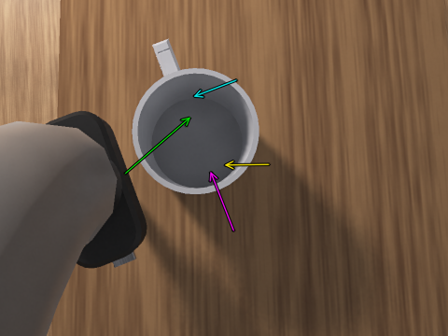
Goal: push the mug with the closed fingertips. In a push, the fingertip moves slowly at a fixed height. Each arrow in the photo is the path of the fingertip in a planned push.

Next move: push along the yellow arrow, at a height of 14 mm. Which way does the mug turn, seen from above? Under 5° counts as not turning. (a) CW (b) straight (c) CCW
a
